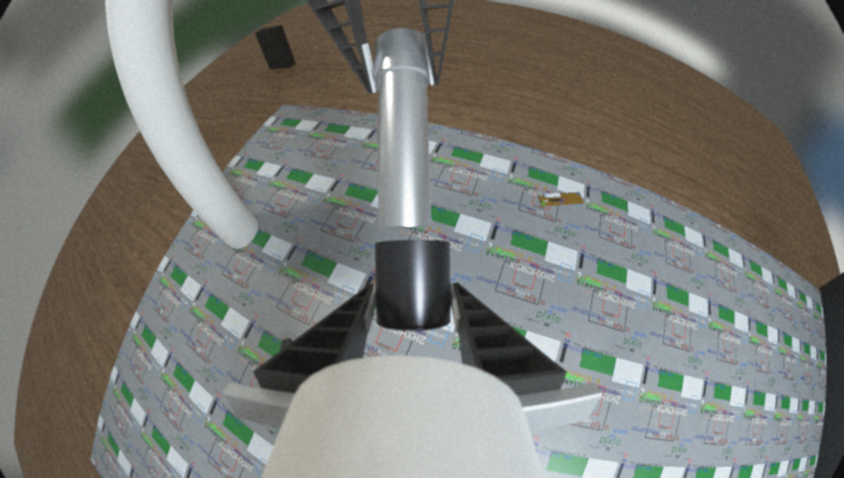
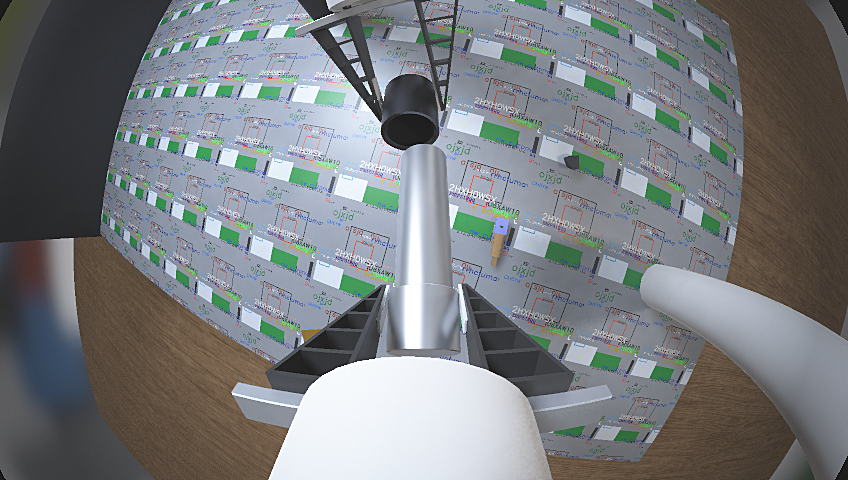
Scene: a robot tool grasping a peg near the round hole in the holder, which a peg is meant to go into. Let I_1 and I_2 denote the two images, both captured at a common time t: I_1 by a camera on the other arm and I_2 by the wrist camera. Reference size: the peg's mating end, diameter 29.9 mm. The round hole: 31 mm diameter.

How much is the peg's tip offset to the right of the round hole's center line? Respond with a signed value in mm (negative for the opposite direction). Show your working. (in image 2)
Tip at [423, 160], round hole at [410, 132]
Gap along the axis ≈ 10.6 mm
Pushed straight in, it lands at [423, 148]
Its miss has a component of 13.3 px to the right
Scale that way ≈ 1.51 px/mm
Offset = 13.3 / 1.51 = 8.8 mm
So: 8.8
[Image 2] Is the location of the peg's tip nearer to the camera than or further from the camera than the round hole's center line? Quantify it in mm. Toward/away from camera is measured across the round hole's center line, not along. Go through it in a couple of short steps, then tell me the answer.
Image 2: tip at [423, 160], round hole at [410, 132]
Image 1: tip at [404, 226], round hole at [412, 243]
Let g be the gap along the axis, d the offset away from image 2's camera, and s the offset to the right in image 2
s ≈ 8.8 mm
In image 2 it looks 18.3 mm out along the axis: 0.73 g + 0.69 d - 0.02 s = 18.3
In image 1 it looks 9.2 mm out along the axis: 1.0 g - 0.08 d - 0.02 s = 9.2
Solving: g = 10.6 mm, d = 15.5 mm
So: 15.5 mm further
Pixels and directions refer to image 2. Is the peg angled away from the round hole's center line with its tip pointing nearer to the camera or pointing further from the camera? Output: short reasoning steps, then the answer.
If it were straight, the peg would be seen about 52° from end-on
It's seen about 46° from end-on
Its rear end leans 52 - 46 = 6° nearer to the camera, so its tip points further from the camera
So: further
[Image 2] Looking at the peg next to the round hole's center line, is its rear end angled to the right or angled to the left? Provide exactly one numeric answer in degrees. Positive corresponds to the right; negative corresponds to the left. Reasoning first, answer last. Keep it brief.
Tip at [423, 160]
50 mm back along its center line: [423, 223]
If it were straight, that would be at [425, 228]
The difference has a component of 1.5 px to the left
At about 1.74 px/mm, that's 1.5 / 1.74 = 0.9 mm
Its rear end leans asin(0.9 / 50) = 1° that way, so its tip points to the right
So: -1
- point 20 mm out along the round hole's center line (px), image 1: [411, 204]
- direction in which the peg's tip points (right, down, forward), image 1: [0.02, 1.00, 0.03]
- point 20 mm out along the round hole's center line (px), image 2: [409, 156]
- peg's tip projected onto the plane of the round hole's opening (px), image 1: [405, 245]
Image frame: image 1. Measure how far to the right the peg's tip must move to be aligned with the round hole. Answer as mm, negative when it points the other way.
3.9
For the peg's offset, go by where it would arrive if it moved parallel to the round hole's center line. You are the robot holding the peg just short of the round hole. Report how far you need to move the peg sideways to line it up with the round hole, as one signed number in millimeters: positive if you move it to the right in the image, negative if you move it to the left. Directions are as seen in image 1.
+3.9 mm
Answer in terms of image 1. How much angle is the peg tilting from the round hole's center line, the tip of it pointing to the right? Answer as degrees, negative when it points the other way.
1
